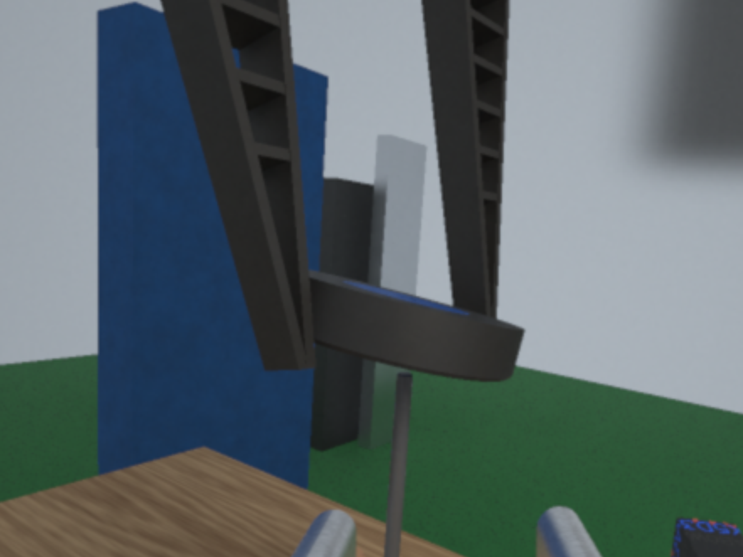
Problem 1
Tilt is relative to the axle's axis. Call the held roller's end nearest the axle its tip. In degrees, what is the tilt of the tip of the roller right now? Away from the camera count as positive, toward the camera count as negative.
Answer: -4°

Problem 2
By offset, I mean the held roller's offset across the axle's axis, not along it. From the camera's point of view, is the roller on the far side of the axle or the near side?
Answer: The near side

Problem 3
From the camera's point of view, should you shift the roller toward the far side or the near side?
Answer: The far side

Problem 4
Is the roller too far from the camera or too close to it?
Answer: Too close to the camera, by 8.1 mm.

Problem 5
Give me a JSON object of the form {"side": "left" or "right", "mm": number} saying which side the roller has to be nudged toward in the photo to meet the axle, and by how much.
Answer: {"side": "right", "mm": 2.3}

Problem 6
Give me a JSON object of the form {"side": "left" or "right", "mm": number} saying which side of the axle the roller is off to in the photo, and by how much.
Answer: {"side": "left", "mm": 2.3}

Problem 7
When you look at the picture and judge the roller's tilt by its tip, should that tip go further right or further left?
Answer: The tip should go further right.

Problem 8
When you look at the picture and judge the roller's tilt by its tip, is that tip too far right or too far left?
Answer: The tip is too far left.
